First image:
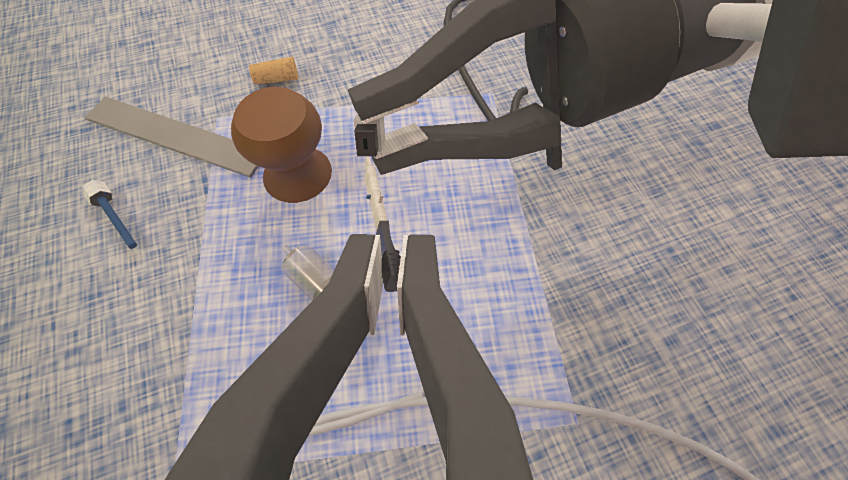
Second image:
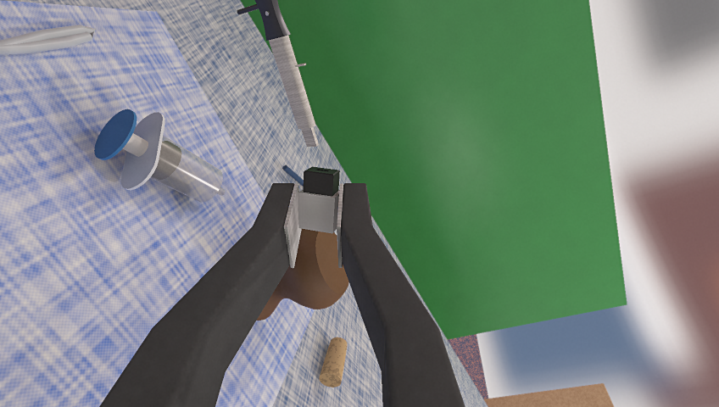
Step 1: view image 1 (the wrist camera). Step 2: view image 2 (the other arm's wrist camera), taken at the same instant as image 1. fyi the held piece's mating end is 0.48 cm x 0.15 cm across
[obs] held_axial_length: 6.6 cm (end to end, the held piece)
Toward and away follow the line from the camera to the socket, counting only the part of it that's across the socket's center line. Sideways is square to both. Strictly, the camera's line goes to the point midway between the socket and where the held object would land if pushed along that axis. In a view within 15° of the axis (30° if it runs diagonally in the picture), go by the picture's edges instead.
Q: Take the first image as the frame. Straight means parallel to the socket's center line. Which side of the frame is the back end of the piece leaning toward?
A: Right
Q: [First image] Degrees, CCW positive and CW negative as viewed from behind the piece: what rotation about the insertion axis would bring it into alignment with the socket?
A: 15°
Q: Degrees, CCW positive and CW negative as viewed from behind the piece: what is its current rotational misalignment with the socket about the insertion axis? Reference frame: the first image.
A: -15°
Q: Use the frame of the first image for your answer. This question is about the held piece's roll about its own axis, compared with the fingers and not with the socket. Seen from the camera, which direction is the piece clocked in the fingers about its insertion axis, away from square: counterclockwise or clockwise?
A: clockwise
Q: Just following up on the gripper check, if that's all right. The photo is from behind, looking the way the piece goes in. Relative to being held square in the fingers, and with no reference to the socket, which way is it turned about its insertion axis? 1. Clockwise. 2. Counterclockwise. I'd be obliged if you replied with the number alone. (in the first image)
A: 1
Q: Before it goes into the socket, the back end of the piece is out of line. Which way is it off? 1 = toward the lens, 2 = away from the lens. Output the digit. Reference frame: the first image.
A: 2
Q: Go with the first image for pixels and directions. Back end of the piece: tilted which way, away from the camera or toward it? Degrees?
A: Away from the camera, 8°
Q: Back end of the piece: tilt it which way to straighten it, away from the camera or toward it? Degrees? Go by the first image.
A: Toward the camera, 8°
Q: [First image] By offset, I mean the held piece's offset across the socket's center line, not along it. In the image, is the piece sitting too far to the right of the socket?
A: Yes
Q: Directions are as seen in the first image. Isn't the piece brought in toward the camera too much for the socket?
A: No
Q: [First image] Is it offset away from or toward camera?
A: Away
